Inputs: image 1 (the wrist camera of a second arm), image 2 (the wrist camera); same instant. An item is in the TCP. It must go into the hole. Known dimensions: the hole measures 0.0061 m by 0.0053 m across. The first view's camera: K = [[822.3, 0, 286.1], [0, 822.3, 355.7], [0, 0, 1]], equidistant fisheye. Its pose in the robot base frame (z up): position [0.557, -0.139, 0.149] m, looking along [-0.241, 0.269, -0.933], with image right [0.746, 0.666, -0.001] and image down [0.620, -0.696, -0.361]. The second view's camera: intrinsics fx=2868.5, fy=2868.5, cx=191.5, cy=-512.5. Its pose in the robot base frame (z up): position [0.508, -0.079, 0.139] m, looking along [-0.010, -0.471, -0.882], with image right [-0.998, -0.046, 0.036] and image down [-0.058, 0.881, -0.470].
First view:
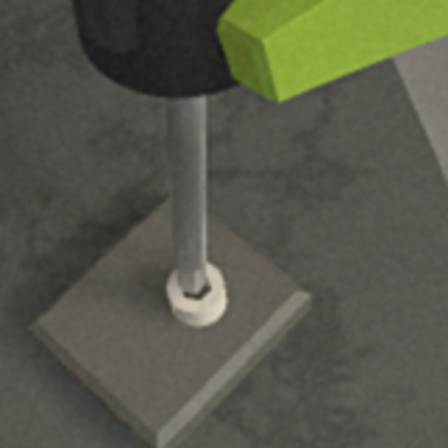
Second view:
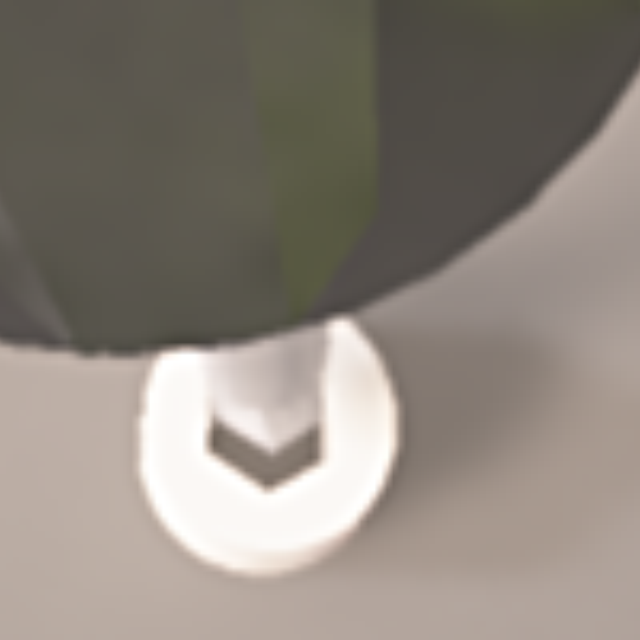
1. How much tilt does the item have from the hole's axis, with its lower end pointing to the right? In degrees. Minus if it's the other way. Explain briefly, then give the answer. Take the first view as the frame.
Lower end at (191,282)
50 mm back along its center line: (184,121)
If it were straight, that would be at (150,107)
The difference has a component of 30.4 px to the right
At about 8.0 px/mm, that's 30.4 / 8.0 = 3.8 mm
Its back end leans asin(3.8 / 50) = 4° that way, so its lower end points to the left
Final answer: -4
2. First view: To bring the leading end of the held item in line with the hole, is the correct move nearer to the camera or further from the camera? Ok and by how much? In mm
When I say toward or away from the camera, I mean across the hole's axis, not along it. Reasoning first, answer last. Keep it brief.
Lower end at (191,282), hole at (195,286)
Gap along the axis ≈ 3.2 mm
Pushed straight in, it lands at (193,289)
Its miss has a component of 2.6 px nearer to the camera
Scale that way ≈ 4.89 px/mm
Offset = 2.6 / 4.89 = 0.5 mm
Final answer: further, 0.5 mm
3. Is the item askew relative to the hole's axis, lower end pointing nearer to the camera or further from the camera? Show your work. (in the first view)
Lower end at (191,282)
50 mm back along its center line: (184,121)
If it were straight, that would be at (150,107)
The difference has a component of 19.9 px nearer to the camera
At about 6.13 px/mm, that's 19.9 / 6.13 = 3.2 mm
Its back end leans asin(3.2 / 50) = 4° that way, so its lower end points further from the camera
Final answer: further
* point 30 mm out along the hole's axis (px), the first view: (175,199)
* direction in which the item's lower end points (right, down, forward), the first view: [-0.09, 0.32, 0.94]
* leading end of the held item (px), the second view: (272,385)
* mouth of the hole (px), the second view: (270,418)
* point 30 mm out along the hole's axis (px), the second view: (325,249)
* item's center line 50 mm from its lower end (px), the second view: (199,48)
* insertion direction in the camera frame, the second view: [-0.04, 0.47, 0.88]
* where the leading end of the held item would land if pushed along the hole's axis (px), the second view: (267,400)
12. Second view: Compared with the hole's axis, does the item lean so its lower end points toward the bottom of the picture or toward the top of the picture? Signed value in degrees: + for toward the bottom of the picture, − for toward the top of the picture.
-1
